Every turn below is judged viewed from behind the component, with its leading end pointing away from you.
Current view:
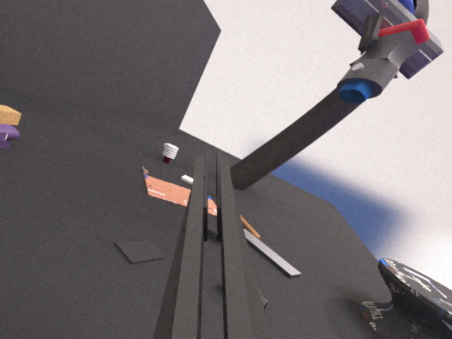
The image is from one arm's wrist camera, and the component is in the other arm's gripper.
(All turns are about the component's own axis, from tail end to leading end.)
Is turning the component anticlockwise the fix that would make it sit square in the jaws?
no
